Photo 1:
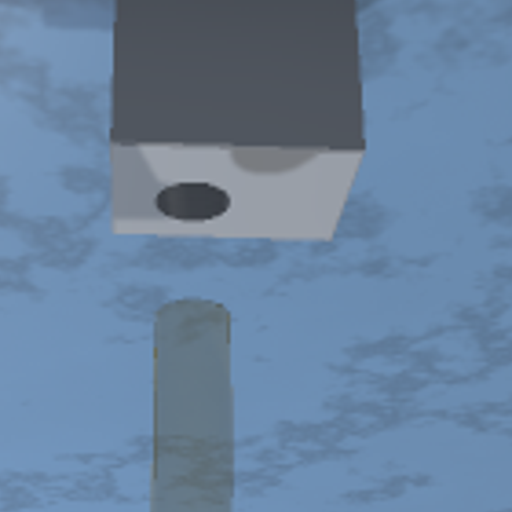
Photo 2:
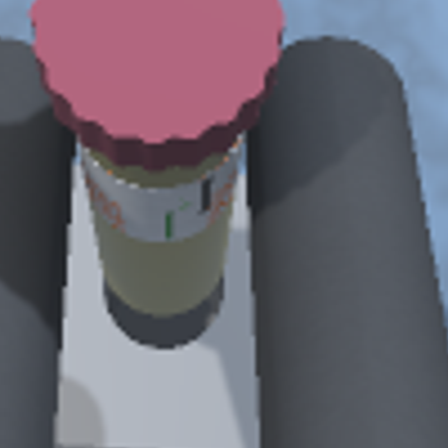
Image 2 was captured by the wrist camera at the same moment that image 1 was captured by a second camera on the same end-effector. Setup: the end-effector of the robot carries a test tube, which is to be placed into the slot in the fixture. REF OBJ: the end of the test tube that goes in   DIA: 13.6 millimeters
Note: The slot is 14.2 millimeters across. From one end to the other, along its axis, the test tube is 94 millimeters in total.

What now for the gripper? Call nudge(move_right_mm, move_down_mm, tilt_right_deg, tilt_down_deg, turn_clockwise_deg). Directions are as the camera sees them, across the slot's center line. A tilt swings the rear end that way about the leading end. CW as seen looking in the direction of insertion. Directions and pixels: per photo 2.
nudge(0.0, 0.3, 0, 0, 0)
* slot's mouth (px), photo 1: [192, 202]
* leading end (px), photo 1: [192, 312]
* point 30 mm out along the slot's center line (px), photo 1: [192, 349]
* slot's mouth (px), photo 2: [163, 285]
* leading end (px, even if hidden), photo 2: [162, 250]
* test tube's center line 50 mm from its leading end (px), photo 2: [160, 152]
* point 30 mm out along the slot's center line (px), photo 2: [162, 241]
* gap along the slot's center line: 22.7 mm
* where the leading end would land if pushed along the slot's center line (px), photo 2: [163, 282]
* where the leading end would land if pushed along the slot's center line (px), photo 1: [193, 203]
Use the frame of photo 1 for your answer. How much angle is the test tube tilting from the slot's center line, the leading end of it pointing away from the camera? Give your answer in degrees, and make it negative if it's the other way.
0.0
